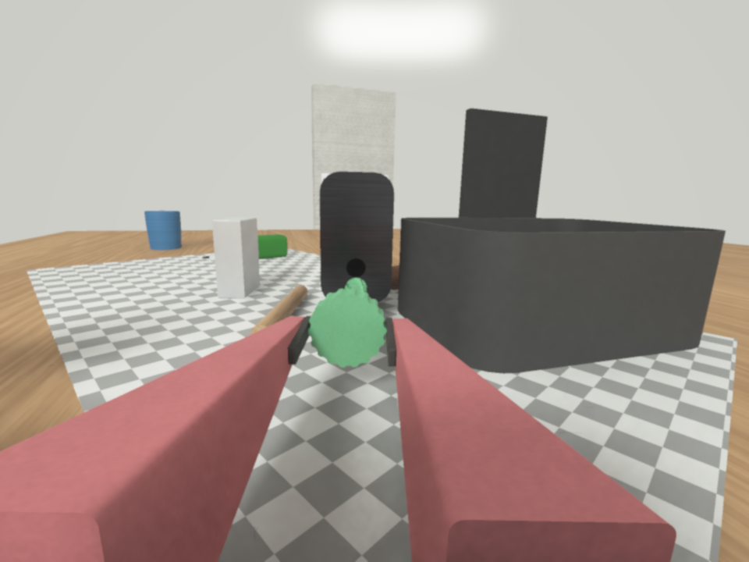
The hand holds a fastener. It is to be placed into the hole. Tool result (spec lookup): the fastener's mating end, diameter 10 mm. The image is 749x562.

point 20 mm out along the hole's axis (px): (357, 275)
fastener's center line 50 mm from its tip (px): (348, 324)

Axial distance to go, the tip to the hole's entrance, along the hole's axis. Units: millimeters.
Unclear from nearly end-on: about 15 to 36 mm. A look from the side would help.
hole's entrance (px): (356, 268)
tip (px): (356, 288)
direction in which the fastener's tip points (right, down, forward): [0.00, -0.22, 0.98]

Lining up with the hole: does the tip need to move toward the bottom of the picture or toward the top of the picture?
up

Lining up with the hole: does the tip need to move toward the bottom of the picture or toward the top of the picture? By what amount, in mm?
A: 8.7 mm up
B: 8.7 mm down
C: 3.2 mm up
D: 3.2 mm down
C
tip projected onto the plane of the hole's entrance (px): (354, 273)
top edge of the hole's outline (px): (355, 258)
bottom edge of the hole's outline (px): (356, 277)

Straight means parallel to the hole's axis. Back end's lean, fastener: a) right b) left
b
